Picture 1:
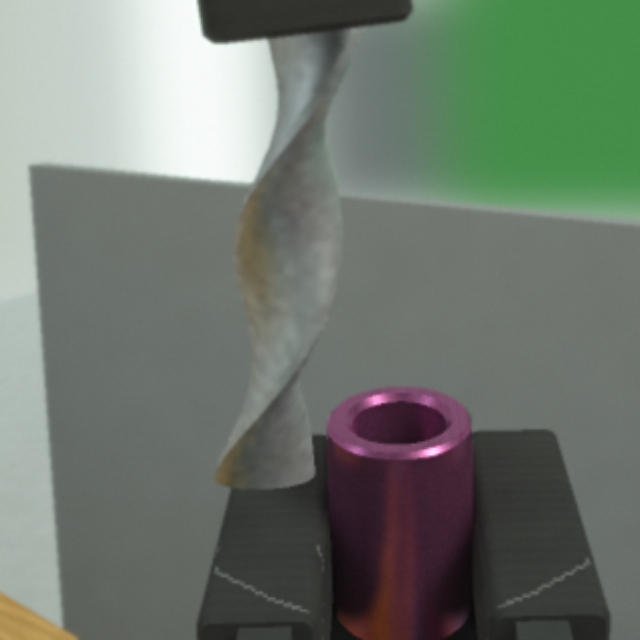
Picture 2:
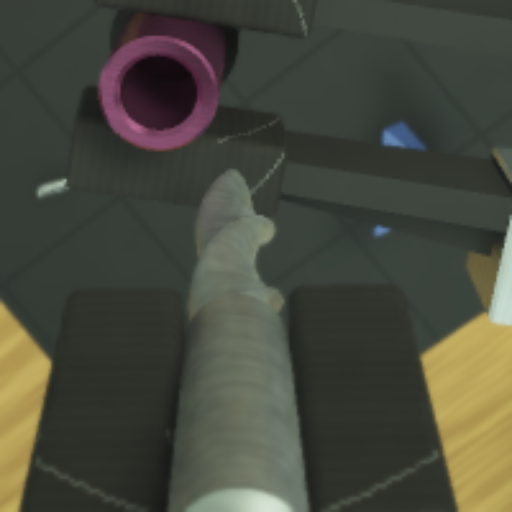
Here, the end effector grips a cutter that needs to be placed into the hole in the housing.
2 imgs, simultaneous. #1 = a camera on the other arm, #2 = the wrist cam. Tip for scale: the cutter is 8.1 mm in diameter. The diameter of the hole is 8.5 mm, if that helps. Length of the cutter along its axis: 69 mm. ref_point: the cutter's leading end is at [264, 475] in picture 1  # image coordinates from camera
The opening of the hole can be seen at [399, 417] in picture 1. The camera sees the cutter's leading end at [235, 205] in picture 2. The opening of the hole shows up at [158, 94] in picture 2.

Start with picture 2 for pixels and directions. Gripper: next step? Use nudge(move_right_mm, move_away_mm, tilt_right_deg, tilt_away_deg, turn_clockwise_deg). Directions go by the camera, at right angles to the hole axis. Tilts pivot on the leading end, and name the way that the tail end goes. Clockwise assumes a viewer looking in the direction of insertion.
nudge(-10.5, -10.6, -1, 8, 0)
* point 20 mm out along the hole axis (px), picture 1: [394, 201]
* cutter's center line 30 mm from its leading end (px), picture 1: [303, 103]
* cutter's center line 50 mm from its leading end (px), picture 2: [237, 409]
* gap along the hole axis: 0.7 mm
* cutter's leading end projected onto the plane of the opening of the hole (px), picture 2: [235, 202]
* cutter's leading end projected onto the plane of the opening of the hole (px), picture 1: [265, 483]
